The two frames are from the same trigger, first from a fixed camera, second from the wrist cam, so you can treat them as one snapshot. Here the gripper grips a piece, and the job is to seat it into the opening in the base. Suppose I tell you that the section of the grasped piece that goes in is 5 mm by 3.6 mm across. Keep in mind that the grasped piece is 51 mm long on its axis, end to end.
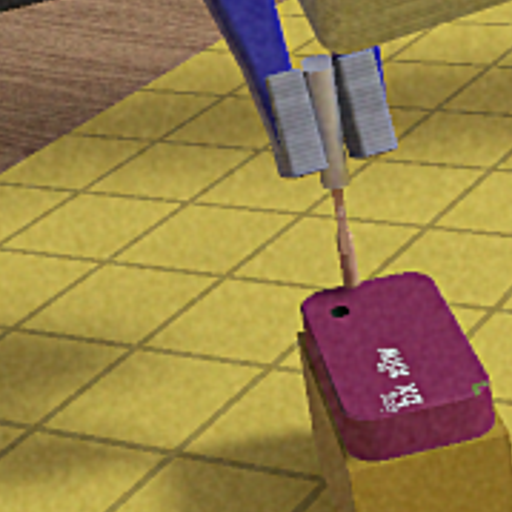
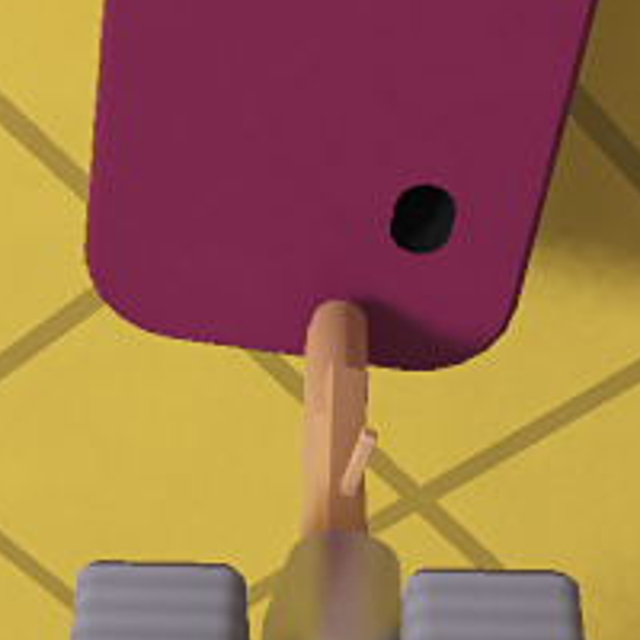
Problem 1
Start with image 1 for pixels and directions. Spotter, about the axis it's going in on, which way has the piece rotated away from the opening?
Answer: Clockwise

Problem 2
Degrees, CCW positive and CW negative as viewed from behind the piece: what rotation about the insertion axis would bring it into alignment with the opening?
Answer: 8°

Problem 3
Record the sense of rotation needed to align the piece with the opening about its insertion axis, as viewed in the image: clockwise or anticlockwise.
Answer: anticlockwise

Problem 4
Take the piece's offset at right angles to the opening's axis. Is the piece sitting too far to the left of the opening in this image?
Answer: No

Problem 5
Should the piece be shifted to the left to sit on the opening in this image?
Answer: Yes

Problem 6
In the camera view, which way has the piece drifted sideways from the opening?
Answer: To the right

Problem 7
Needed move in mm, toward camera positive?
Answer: 9 mm

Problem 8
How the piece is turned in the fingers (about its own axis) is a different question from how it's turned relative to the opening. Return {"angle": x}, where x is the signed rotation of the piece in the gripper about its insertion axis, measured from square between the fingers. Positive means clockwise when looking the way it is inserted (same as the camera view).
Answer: {"angle": 16}

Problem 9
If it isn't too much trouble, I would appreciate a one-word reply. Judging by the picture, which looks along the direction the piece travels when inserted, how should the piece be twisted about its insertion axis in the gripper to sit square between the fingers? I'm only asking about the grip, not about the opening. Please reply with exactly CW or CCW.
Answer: CCW

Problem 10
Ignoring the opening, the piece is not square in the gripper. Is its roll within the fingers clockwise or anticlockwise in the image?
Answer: Clockwise
